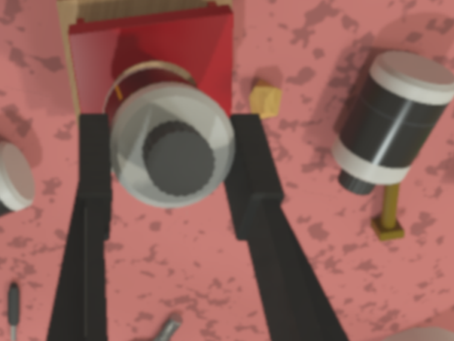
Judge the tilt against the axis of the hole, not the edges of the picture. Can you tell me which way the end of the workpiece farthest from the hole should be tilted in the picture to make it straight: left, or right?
Left
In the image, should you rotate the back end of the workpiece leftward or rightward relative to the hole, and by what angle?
Leftward, 5°
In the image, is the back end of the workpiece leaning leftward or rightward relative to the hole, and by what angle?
Rightward, 5°
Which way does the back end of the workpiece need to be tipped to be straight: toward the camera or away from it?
The back end needs to be tipped away from the camera.
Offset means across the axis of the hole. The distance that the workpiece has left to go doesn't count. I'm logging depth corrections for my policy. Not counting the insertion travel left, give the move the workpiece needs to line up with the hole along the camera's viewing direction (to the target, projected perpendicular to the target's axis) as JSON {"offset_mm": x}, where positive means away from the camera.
{"offset_mm": 4.5}
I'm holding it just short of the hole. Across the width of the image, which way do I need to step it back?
To the right.
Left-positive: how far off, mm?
1.6 mm
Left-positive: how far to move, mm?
-1.6 mm
